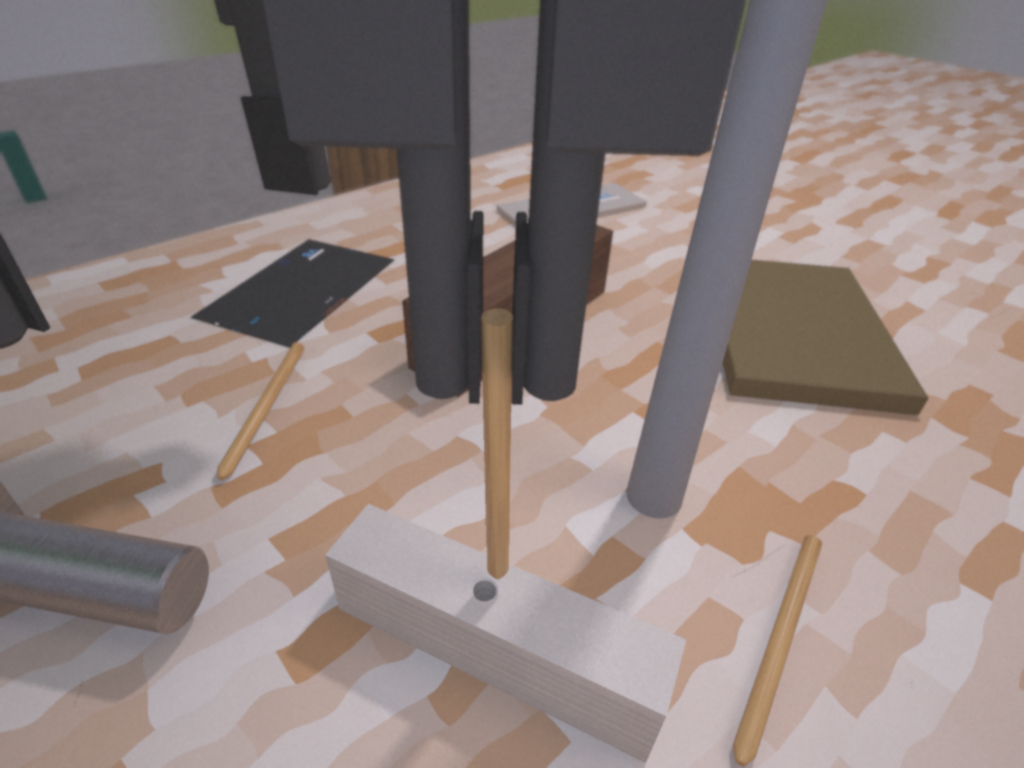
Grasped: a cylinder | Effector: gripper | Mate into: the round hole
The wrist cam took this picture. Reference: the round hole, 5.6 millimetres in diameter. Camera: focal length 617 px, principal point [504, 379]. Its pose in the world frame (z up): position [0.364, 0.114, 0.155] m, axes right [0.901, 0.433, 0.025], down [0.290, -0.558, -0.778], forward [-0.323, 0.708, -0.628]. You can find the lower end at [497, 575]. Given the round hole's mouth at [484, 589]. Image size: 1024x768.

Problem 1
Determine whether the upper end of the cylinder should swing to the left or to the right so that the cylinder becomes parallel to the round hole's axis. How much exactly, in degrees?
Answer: Right, 1°
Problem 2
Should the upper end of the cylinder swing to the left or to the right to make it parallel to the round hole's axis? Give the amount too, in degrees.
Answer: Right, 1°
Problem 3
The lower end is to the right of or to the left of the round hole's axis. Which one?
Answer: Right
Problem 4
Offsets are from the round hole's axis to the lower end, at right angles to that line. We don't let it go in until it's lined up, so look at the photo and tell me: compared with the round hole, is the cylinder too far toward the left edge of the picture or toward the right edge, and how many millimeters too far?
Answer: Toward the right edge, 3 mm
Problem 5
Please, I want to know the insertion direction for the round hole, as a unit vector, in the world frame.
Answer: [0.00, 0.00, -1.00]
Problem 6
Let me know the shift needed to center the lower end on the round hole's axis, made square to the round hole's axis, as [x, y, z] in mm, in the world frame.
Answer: [-2.0, -3.0, 0.0]
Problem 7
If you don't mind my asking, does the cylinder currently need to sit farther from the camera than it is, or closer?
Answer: closer
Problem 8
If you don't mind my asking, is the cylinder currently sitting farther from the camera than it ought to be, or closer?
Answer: farther
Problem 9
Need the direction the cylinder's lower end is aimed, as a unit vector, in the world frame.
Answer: [0.02, 0.01, -1.00]
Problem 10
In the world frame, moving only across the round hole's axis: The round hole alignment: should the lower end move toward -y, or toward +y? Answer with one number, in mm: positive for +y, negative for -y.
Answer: -3
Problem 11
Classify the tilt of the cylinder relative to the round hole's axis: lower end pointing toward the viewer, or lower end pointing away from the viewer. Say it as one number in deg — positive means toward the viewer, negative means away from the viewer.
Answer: 0
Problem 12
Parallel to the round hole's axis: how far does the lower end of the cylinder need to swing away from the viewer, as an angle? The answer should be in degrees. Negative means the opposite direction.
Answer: 0
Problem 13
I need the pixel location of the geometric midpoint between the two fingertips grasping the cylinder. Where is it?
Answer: [496, 370]
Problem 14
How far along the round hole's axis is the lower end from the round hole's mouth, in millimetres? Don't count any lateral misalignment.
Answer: 3 mm
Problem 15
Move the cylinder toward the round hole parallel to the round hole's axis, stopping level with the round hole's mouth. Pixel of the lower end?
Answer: [497, 582]
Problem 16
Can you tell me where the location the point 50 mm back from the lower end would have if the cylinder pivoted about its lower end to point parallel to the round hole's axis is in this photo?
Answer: [502, 419]
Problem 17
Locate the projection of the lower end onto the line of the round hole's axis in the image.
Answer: [484, 582]
